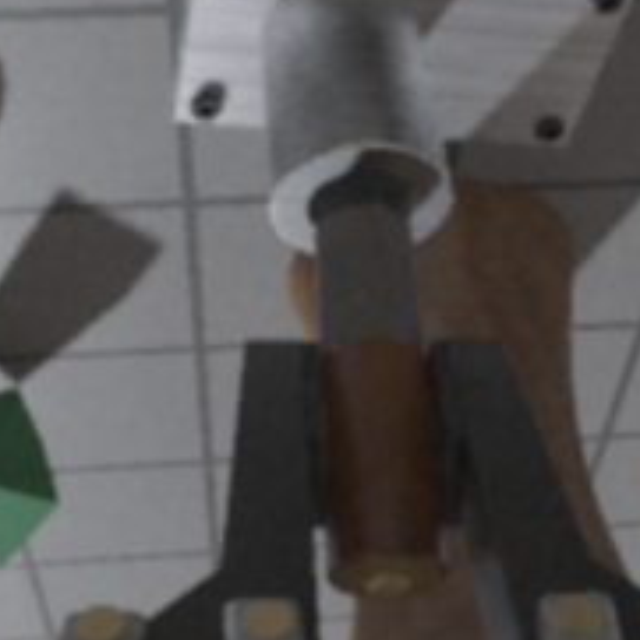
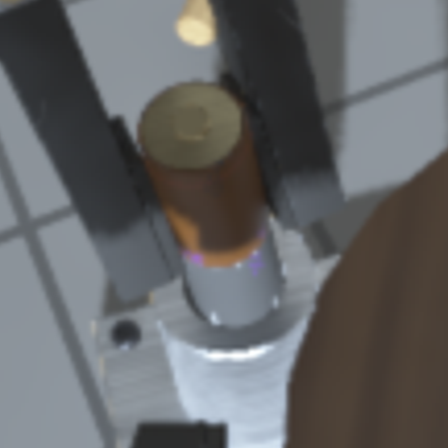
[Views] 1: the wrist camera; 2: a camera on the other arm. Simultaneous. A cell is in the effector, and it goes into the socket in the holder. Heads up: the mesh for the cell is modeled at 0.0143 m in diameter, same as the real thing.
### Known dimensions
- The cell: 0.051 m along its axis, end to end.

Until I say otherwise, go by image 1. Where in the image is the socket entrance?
[361, 206]
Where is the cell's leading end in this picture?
[362, 231]
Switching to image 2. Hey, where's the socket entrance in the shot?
[234, 280]
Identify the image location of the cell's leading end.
[238, 286]
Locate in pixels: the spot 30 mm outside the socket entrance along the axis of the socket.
[214, 183]
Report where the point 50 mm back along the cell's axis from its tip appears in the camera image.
[191, 125]
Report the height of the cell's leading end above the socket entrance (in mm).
2.6 mm
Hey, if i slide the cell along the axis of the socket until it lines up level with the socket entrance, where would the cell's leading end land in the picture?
[239, 293]
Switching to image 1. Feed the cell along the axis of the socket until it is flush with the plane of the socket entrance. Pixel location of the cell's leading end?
[360, 217]
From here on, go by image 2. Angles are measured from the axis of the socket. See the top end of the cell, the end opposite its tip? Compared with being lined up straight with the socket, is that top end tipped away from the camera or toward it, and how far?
Toward the camera, 3 degrees.
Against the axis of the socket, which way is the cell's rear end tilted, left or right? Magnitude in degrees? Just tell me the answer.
left, 2°
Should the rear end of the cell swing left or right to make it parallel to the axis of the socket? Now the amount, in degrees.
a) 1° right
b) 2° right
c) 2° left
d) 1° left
b
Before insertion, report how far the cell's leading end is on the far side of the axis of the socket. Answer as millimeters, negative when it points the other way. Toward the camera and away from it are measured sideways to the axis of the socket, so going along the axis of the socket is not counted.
-2.5
